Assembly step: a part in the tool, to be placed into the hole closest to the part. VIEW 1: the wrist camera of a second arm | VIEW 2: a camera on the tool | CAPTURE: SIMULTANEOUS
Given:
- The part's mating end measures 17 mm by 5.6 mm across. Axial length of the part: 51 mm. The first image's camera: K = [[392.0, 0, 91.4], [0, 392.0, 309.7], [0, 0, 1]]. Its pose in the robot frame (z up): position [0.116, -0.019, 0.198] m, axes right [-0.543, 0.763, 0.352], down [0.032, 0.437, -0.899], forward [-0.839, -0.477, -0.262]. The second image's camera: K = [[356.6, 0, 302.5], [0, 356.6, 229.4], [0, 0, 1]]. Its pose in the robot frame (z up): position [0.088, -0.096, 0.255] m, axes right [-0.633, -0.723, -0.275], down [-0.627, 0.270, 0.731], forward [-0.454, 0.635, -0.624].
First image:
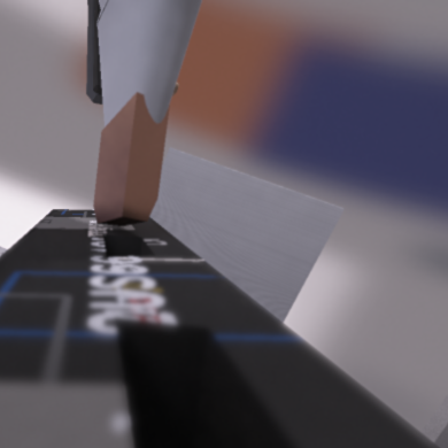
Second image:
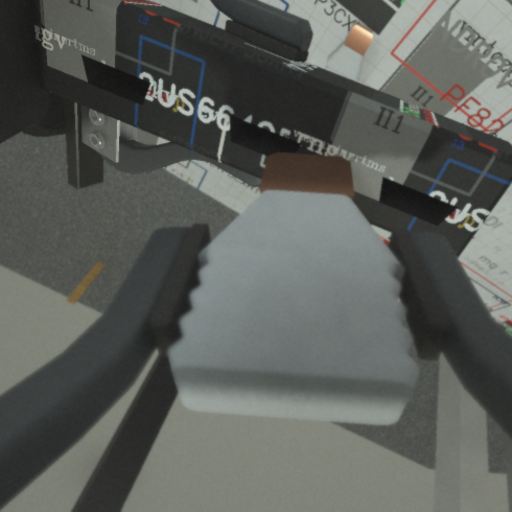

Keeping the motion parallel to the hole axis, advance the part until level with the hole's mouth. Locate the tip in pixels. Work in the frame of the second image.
[310, 161]

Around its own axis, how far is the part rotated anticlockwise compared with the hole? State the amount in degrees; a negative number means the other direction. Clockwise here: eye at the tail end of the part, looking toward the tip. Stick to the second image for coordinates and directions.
14

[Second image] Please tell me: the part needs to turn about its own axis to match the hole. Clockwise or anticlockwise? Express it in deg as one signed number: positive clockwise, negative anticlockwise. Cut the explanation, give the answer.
14

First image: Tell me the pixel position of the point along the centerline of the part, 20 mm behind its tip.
[137, 90]

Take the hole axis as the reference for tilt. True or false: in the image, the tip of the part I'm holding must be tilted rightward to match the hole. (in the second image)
True

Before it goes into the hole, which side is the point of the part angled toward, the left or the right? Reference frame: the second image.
It's angled toward the left.

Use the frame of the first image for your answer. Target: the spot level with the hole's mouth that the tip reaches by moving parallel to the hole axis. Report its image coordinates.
[120, 232]

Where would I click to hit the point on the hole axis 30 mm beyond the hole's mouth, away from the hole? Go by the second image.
[195, 194]

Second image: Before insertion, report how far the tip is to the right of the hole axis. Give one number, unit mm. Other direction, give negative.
11.1

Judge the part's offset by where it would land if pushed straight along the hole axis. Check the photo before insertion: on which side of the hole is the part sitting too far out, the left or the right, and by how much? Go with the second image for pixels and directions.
The right, 11.1 mm

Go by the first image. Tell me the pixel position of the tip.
[121, 222]

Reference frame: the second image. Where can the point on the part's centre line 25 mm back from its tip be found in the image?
[303, 237]

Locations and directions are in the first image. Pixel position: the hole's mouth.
[126, 244]

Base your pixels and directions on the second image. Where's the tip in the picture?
[309, 163]

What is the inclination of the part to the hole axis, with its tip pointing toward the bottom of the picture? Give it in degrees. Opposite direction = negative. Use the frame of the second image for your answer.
-9

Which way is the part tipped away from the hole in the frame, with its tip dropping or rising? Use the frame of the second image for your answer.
rising

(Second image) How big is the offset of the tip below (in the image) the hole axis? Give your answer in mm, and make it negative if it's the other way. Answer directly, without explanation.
3.8

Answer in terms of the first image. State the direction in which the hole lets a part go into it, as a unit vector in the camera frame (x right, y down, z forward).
[-0.02, 0.94, 0.33]

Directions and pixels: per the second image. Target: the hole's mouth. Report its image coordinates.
[261, 141]

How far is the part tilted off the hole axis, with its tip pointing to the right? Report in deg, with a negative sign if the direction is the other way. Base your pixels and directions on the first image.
-4

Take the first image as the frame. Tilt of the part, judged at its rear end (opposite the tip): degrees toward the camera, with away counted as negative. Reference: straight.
-13°

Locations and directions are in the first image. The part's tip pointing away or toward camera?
toward
